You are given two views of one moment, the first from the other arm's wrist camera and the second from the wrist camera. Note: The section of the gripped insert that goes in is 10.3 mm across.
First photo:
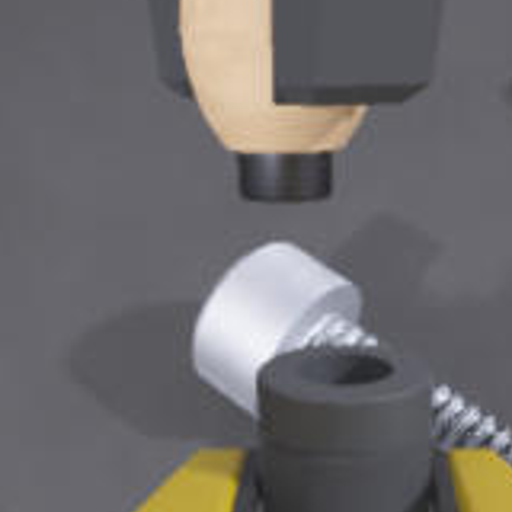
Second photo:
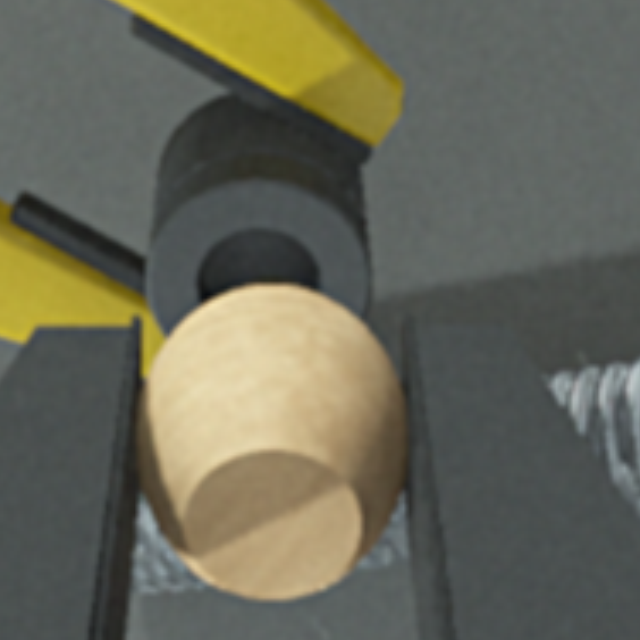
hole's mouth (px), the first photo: [344, 368]
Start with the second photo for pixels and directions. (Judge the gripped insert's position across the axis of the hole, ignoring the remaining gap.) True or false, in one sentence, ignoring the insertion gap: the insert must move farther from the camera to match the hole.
True, it must move farther from the camera.
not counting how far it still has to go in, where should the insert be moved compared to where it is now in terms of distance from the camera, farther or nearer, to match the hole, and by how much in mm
farther, 7 mm
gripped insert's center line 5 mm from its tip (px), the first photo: [285, 149]
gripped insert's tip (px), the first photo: [286, 196]
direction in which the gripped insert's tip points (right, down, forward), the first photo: [0.01, 0.94, 0.34]
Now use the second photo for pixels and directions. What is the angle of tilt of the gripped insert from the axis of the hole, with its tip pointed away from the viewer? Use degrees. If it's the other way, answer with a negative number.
0.0
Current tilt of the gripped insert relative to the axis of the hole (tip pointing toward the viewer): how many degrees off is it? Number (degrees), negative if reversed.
0.0
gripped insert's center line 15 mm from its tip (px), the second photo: [272, 422]
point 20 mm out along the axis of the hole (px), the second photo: [258, 393]
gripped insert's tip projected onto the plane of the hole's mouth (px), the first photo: [290, 376]
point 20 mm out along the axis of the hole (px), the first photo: [344, 200]
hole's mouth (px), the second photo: [259, 284]
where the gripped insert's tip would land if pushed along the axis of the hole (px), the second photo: [271, 219]
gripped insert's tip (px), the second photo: [272, 328]
